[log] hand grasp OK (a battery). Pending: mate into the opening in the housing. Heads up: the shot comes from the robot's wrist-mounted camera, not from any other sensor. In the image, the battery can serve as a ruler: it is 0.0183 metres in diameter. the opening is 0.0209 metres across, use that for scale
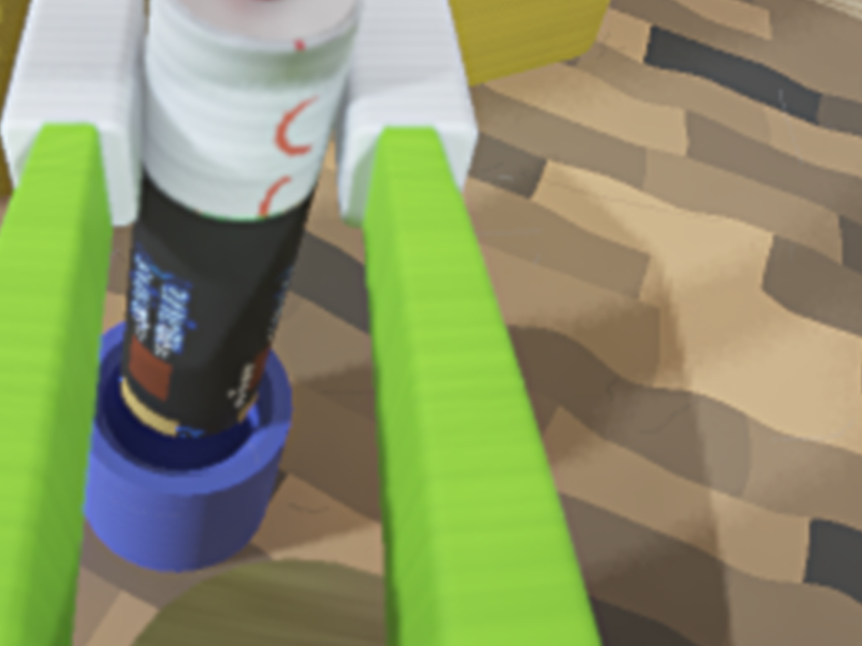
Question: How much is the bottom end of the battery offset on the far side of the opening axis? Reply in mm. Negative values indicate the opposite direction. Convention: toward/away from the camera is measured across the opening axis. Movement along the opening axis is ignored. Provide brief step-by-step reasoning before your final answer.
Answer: Bottom at [189, 378], opening at [182, 396]
Gap along the axis ≈ 0.8 mm
Pushed straight in, it lands at [189, 381]
Its miss has a component of 15.3 px farther from the camera
Scale that way ≈ 6.36 px/mm
Offset = 15.3 / 6.36 = 2.4 mm
Final answer: +2.4
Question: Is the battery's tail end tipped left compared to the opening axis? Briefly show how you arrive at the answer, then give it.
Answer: Bottom at [189, 378]
50 mm back along its center line: [238, 106]
If it were straight, that would be at [212, 104]
The difference has a component of 26.1 px right
At about 10.53 px/mm, that's 26.1 / 10.53 = 2.5 mm
Its tail end leans asin(2.5 / 50) = 3° that way, so its bottom points left
Final answer: No
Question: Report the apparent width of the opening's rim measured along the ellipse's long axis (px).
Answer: 159 px
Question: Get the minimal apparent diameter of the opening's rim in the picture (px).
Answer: 133 px
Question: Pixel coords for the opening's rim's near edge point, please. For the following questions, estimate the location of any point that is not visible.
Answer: [176, 465]
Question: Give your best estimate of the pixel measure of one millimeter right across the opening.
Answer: 7.7
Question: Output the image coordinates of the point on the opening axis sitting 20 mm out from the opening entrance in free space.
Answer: [188, 311]
